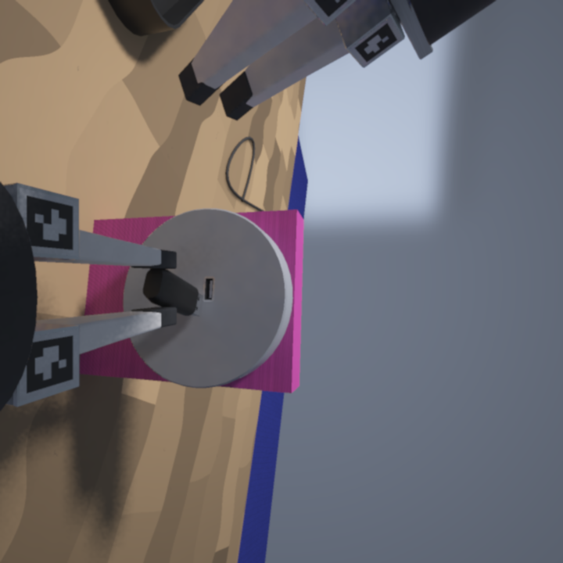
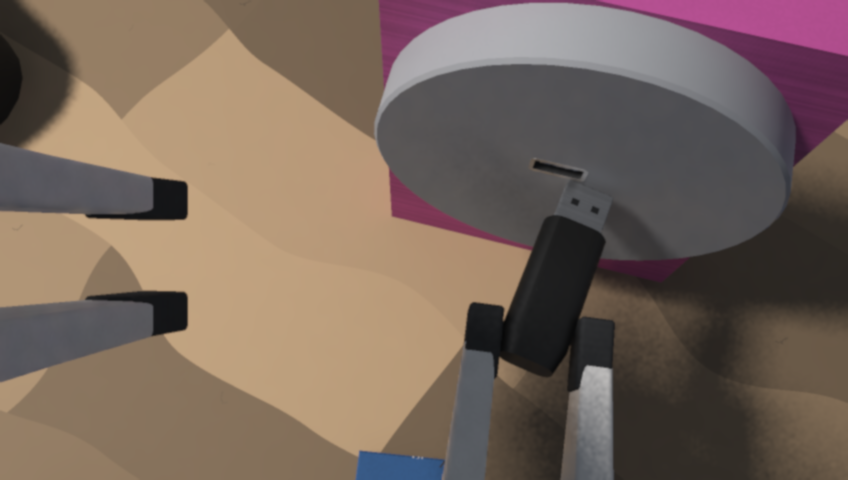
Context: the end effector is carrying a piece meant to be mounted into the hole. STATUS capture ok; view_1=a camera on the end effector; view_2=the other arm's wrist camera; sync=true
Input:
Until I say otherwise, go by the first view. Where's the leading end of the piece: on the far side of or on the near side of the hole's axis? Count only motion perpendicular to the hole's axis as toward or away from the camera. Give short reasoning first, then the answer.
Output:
The first view: tip at [198, 305], hole at [208, 289]
The second view: tip at [589, 191], hole at [557, 169]
Let g be the gap along the axis, d the offset away from the first view's camera, and s the offset downward in the first view
s ≈ 10.0 mm
In the first view it looks 3.9 mm out along the axis: 0.46 g + 0.89 d - 0.05 s = 3.9
In the second view it looks 4.0 mm out along the axis: 0.89 g + 0.44 d + 0.1 s = 4.0
Solving: g = 1.2 mm, d = 4.3 mm
Final answer: Far side

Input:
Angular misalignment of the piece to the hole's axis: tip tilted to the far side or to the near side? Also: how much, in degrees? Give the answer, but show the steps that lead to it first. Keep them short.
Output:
Tip at [198, 305]
30 mm back along its center line: [173, 293]
If it were straight, that would be at [166, 302]
The difference has a component of 4.3 px to the near side
At about 1.85 px/mm, that's 4.3 / 1.85 = 2.3 mm
Its tail end leans asin(2.3 / 30) = 4° that way, so its tip points to the far side
Final answer: 4 degrees to the far side

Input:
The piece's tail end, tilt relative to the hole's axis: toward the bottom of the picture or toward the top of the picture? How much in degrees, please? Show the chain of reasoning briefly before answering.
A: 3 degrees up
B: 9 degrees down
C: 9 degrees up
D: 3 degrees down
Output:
Tip at [198, 305]
30 mm back along its center line: [173, 293]
If it were straight, that would be at [166, 302]
The difference has a component of 10.3 px toward the top of the picture
At about 2.11 px/mm, that's 10.3 / 2.11 = 4.9 mm
Its tail end leans asin(4.9 / 30) = 9° that way, so its tip points toward the bottom of the picture
Final answer: C

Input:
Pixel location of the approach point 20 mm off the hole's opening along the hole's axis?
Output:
[190, 285]

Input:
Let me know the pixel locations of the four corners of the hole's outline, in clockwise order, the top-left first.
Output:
[205, 278], [213, 278], [212, 300], [204, 299]

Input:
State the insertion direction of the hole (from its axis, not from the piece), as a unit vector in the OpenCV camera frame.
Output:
[0.25, 0.12, 0.96]

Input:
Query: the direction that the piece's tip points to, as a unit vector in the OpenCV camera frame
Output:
[0.15, 0.27, 0.95]

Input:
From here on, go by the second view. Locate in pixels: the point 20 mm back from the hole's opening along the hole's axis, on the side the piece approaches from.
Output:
[542, 243]

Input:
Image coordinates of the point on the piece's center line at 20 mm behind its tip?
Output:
[564, 257]

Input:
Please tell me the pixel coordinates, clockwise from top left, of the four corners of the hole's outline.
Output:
[535, 160], [584, 171], [579, 179], [532, 168]

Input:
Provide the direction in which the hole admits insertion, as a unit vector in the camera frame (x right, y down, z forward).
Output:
[0.25, -0.91, 0.33]

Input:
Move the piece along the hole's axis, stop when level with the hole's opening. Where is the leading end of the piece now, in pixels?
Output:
[590, 187]

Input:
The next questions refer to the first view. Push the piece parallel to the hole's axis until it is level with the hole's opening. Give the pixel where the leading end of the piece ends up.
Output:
[199, 305]

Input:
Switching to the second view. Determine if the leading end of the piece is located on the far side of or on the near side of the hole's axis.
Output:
Far side

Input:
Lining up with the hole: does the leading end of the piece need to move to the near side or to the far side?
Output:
Near side

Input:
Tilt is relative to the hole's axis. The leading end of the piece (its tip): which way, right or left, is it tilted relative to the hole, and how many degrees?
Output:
Right, 8°

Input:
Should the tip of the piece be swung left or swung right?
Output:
It should be swung left.
